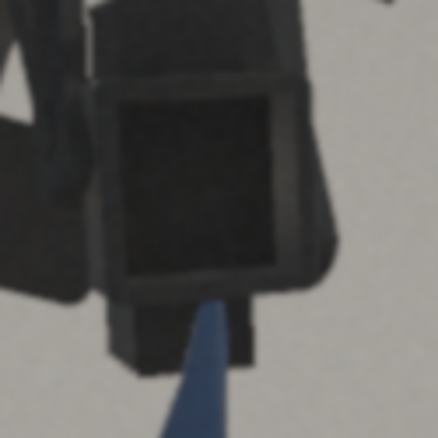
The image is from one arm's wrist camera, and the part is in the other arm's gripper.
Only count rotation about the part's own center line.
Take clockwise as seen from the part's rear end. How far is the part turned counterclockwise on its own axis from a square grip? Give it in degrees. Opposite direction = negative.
-20

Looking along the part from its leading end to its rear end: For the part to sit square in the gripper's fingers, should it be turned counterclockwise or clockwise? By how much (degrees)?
20 degrees clockwise

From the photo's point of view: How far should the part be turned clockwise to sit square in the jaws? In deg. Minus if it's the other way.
20

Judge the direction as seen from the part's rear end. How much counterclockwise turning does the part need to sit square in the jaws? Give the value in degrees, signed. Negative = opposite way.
20
